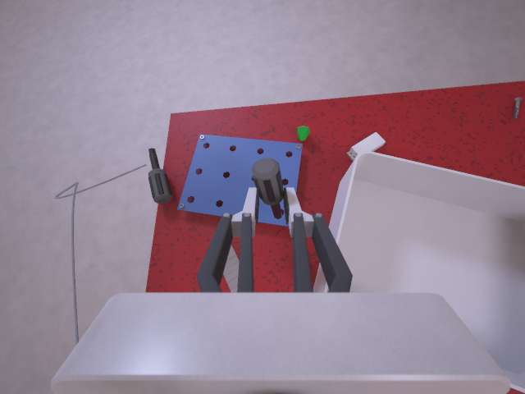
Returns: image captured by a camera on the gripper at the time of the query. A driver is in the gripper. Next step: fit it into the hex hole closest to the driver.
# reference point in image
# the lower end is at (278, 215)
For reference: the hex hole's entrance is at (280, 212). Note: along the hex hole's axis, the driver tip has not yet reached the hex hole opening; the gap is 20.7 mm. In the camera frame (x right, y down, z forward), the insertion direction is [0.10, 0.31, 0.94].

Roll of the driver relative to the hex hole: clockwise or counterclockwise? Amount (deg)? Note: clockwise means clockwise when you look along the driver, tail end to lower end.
Unclear from this view: probably between 1 degree clockwise and 30 degrees counterclockwise. I'd look again from closer, or from another side.
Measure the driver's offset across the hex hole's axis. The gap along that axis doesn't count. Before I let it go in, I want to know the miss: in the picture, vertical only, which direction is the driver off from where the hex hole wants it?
Down
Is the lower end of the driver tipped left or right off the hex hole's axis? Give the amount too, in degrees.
5 degrees right
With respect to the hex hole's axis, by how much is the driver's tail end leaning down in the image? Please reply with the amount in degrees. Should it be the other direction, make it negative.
-17
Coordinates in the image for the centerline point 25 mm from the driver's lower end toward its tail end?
(275, 204)
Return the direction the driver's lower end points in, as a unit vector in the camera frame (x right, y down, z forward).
[0.17, 0.57, 0.80]
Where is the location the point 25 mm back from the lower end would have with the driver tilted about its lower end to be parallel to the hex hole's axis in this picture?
(277, 210)
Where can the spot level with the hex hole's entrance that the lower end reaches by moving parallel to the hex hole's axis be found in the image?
(279, 219)
